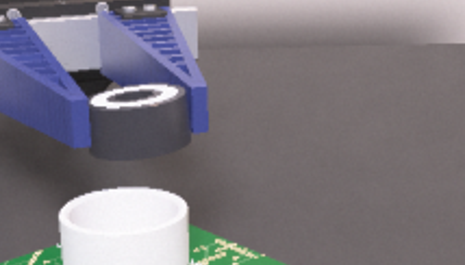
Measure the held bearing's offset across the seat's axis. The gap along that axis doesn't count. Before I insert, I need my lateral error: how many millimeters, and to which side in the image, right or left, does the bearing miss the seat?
5 mm, right

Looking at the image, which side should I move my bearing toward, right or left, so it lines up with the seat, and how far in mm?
Left, 5 mm

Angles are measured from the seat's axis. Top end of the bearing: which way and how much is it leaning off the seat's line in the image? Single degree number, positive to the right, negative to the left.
-4°

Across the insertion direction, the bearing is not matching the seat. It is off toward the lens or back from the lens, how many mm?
Back from the lens, 16 mm.
